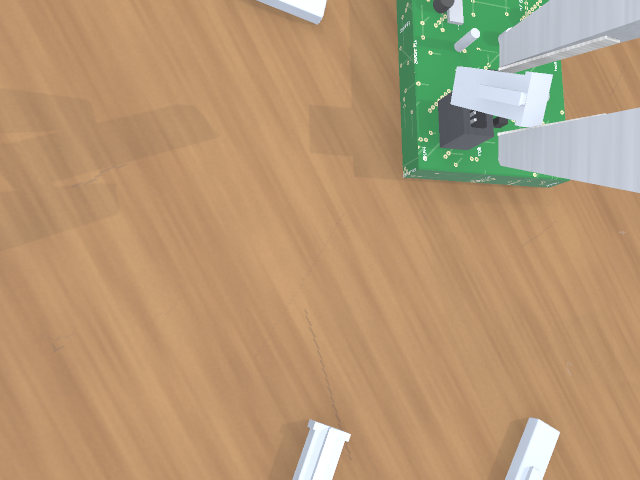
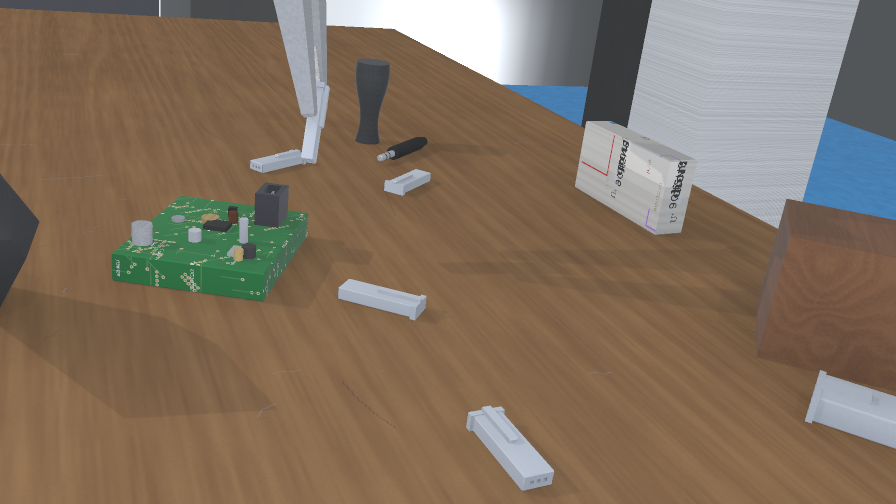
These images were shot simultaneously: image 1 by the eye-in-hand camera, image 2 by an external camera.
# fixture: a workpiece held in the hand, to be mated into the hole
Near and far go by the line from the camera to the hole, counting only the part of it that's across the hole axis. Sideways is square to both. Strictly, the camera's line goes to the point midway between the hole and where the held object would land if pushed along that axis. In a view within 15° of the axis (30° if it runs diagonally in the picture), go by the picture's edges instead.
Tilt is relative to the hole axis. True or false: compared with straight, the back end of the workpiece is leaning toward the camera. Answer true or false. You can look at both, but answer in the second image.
false
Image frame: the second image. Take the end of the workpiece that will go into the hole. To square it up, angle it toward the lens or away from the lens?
Away from the lens
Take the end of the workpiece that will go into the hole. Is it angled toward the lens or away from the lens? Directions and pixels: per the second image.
Toward the lens
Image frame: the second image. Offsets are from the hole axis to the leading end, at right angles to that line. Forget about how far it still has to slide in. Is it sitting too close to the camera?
Yes
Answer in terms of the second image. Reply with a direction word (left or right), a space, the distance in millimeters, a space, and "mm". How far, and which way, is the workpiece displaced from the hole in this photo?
right 13 mm
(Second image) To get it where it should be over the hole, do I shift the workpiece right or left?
left
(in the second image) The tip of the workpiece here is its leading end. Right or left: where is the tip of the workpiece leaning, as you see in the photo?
left
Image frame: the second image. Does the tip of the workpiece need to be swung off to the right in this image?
Yes.
